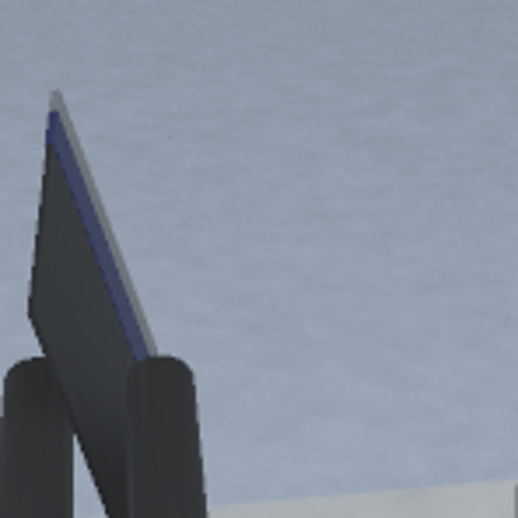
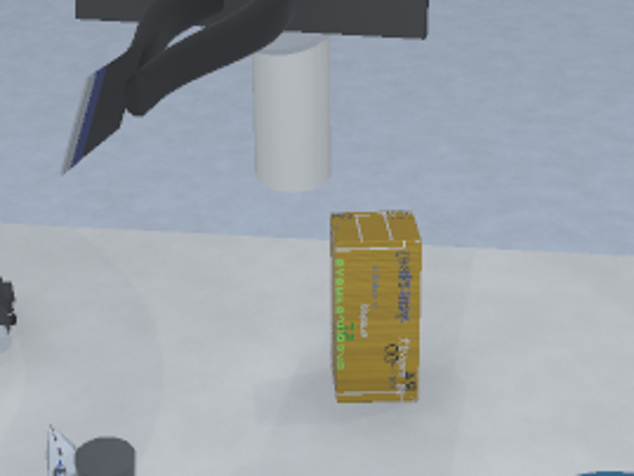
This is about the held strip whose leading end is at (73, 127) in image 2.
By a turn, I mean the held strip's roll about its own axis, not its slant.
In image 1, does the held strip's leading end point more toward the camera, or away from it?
Away

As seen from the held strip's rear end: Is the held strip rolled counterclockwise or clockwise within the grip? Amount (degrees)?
Counterclockwise, 18 degrees

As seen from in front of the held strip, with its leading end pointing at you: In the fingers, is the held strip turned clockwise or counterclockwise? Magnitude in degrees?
Clockwise, 18 degrees
